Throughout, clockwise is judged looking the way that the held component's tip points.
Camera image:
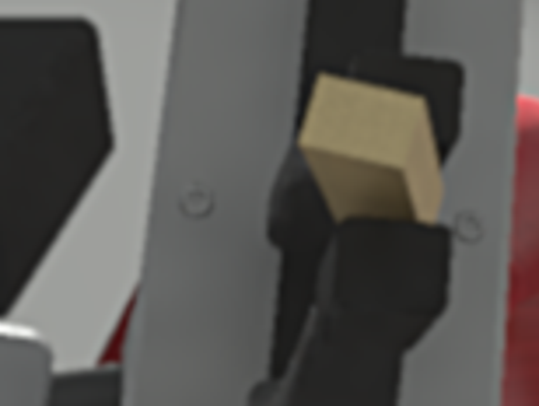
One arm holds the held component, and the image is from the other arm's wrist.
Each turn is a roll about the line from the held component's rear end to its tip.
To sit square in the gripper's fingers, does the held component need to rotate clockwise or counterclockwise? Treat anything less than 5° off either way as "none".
Clockwise
